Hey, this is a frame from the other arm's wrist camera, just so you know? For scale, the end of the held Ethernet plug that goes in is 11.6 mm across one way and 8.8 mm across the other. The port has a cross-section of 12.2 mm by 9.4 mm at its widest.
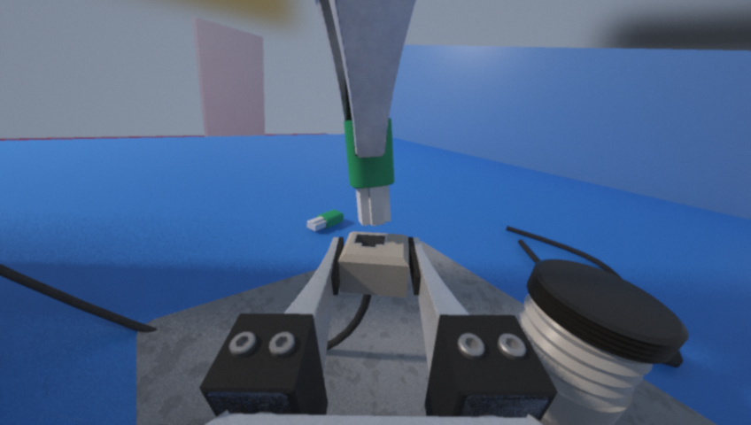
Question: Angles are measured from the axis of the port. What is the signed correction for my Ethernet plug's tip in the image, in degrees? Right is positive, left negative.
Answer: -4.1°
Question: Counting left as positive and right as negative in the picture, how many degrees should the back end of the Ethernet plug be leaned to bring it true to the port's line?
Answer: -4.1°
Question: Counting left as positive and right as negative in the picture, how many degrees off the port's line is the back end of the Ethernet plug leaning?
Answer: 4.1°
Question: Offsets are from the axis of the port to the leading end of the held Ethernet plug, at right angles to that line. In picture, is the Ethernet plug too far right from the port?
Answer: Yes
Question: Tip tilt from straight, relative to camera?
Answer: 8.0° toward the camera.
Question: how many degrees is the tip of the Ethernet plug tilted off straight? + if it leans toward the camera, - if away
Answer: +8.0°
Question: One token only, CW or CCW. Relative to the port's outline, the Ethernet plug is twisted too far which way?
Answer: CCW
